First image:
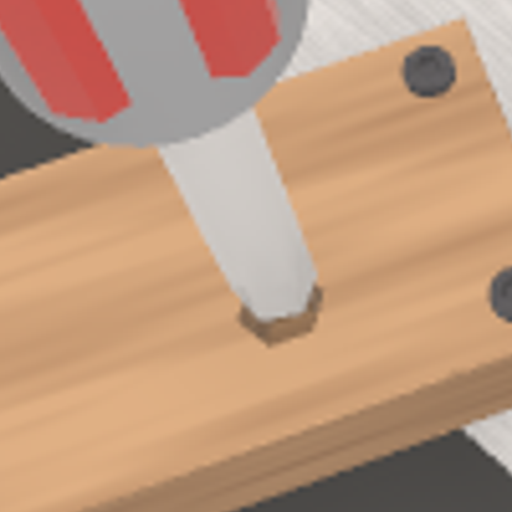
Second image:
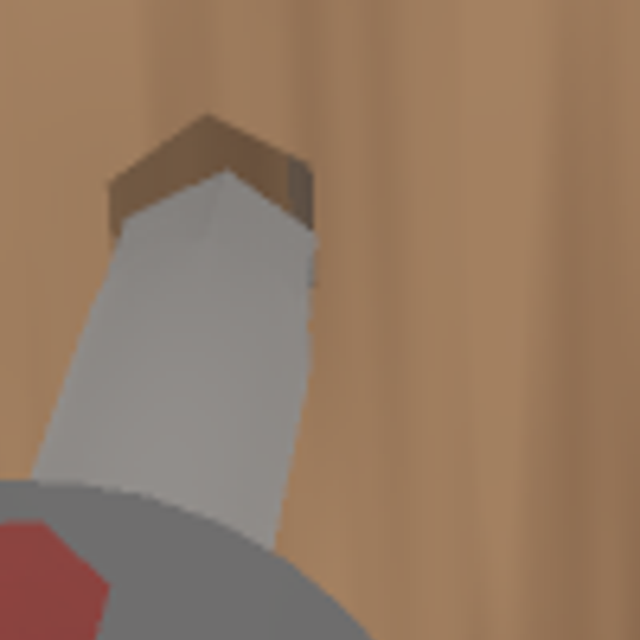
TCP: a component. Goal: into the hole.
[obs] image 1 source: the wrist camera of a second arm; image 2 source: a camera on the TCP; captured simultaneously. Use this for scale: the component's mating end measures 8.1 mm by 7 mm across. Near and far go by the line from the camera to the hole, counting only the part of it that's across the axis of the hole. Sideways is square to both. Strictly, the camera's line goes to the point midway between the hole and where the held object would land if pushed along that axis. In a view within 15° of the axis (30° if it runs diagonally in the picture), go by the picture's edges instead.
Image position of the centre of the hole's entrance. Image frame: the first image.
(280, 306)
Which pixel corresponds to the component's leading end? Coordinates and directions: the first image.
(276, 284)
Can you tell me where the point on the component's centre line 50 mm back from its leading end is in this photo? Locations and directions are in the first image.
(173, 57)
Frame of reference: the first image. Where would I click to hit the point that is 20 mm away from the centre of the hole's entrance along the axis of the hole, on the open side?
(228, 203)
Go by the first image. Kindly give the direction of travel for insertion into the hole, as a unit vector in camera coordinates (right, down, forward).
[0.05, 0.37, 0.93]
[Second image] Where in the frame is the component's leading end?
(217, 277)
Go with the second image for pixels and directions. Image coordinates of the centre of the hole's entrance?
(212, 234)
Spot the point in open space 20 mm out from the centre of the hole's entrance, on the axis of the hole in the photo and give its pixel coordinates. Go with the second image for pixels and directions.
(263, 362)
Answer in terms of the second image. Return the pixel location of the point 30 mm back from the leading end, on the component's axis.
(145, 536)
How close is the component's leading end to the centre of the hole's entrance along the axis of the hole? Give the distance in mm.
4.5 mm
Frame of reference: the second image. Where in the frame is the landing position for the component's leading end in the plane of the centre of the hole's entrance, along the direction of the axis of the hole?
(207, 250)
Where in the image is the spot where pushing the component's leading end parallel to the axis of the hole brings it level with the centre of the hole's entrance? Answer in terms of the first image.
(287, 306)
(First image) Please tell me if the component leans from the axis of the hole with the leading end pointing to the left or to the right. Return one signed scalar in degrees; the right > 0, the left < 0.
-1
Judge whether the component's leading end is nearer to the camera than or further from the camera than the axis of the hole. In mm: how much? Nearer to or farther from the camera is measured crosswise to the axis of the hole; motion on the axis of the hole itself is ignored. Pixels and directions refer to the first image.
nearer, 0.3 mm
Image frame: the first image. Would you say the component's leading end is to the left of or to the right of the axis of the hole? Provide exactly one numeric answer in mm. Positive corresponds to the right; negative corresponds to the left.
0.5
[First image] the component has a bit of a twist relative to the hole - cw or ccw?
cw
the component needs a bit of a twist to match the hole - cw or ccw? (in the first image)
ccw
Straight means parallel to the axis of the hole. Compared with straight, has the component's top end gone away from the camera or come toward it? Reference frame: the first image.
Toward
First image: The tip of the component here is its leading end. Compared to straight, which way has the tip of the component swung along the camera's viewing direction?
Away from the camera
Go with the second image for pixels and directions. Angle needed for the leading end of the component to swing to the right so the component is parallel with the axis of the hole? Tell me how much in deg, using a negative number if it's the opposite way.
-9
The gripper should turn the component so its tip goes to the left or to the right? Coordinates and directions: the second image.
So the tip goes to the left.
